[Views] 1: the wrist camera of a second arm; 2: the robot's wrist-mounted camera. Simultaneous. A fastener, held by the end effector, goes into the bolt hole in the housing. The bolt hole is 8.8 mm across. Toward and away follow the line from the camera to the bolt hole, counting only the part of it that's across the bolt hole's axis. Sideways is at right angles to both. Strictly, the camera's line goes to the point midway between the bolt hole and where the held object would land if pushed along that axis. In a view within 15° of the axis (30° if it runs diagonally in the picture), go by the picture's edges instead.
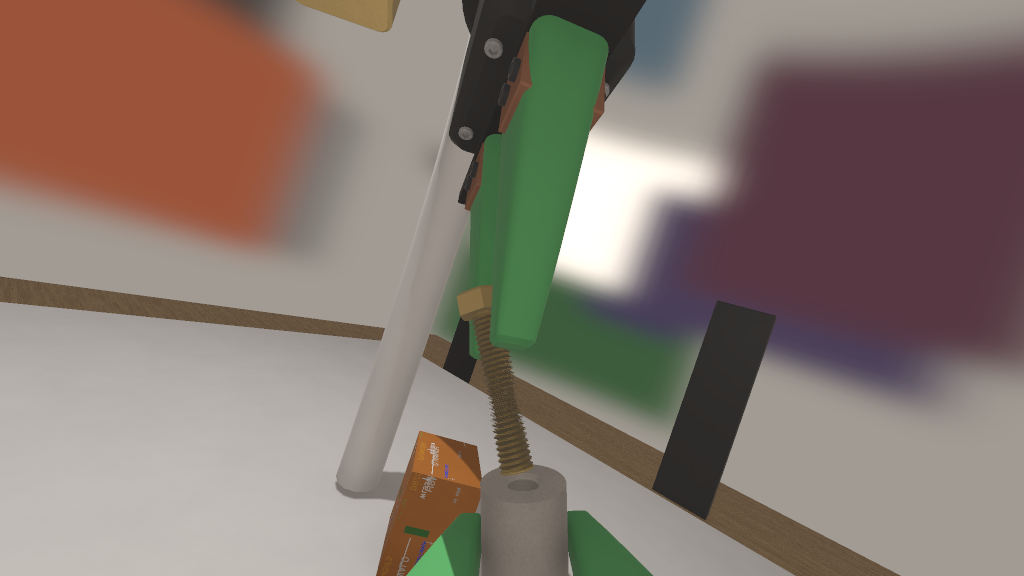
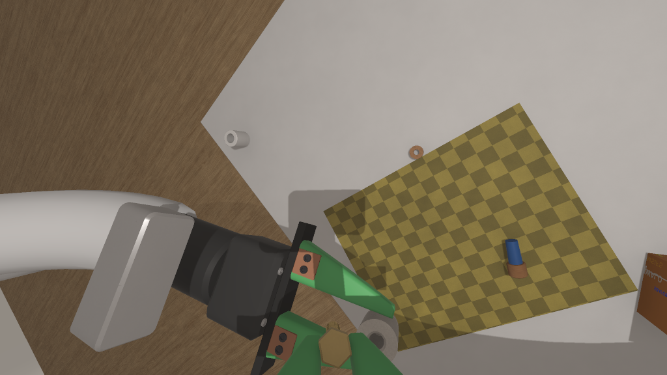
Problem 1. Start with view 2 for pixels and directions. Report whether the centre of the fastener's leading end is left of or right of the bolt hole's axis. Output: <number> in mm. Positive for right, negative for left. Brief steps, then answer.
Tip at (332, 328), bolt hole at (376, 342)
Gap along the axis ≈ 13.1 mm
Pushed straight in, it lands at (338, 322)
Its miss has a component of 42.8 px left
Scale that way ≈ 1.8 px/mm
Offset = 42.8 / 1.8 = 23.8 mm
Final answer: -23.8
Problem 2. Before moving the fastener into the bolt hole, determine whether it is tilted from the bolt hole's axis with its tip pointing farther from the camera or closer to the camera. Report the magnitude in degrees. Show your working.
Tip at (332, 328)
30 mm back along its center line: (334, 341)
If it were straight, that would be at (315, 348)
The difference has a component of 16.1 px closer to the camera
At about 2.31 px/mm, that's 16.1 / 2.31 = 7.0 mm
Its rear end leans asin(7.0 / 30) = 13° that way, so its tip points farther from the camera
Final answer: farther, 13 deg
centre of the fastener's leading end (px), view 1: (517, 471)
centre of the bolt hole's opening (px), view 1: (523, 481)
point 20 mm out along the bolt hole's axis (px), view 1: (521, 410)
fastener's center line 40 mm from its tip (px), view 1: (484, 302)
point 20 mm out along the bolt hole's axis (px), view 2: (372, 355)
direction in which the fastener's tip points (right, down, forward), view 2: [-0.02, 0.33, 0.94]
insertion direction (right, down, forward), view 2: [0.25, 0.22, 0.94]
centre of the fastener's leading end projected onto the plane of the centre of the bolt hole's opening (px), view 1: (518, 530)
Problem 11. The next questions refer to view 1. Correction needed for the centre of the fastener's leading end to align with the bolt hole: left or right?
right
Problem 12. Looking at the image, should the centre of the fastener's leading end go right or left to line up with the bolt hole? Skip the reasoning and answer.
right
